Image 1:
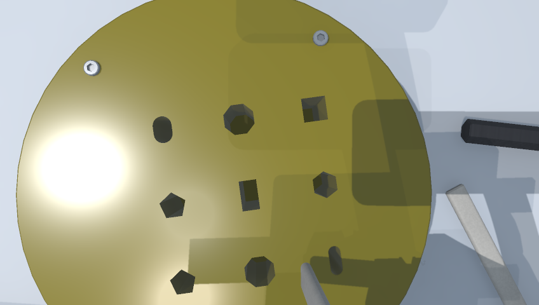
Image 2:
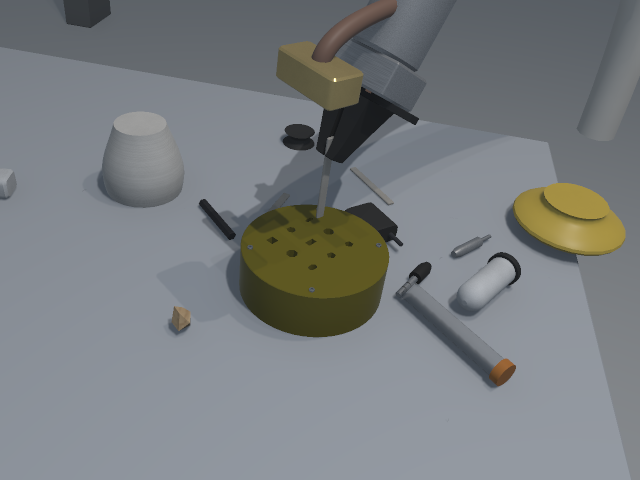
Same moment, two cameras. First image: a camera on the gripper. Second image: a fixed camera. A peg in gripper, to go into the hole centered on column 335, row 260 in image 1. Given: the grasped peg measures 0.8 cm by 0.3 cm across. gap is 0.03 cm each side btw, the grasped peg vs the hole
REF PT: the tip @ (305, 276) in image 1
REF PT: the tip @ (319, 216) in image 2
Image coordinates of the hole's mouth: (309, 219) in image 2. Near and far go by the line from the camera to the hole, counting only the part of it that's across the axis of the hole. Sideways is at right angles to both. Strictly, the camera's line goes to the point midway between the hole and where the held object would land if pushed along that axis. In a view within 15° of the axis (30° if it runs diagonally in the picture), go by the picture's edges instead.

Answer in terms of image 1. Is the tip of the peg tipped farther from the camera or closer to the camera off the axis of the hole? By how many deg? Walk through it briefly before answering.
If it were straight, the peg would be seen about 15° from end-on
It's seen about 18° from end-on
Its tail end leans 18 - 15 = 3° farther from the camera, so its tip points closer to the camera
=> closer, 3 deg

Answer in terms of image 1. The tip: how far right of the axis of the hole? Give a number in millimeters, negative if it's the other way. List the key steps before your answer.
Tip at (305, 276), hole at (335, 260)
Gap along the axis ≈ 7.9 mm
Pushed straight in, it lands at (303, 269)
Its miss has a component of 32.5 px left
Scale that way ≈ 3.33 px/mm
Offset = 32.5 / 3.33 = 9.8 mm
=> -9.8

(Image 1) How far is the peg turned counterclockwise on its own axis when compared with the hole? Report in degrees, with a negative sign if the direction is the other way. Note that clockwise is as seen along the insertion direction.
-7
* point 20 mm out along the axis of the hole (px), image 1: (349, 277)
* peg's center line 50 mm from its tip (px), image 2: (326, 166)
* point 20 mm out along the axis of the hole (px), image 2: (311, 200)
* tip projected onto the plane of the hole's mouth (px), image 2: (318, 224)
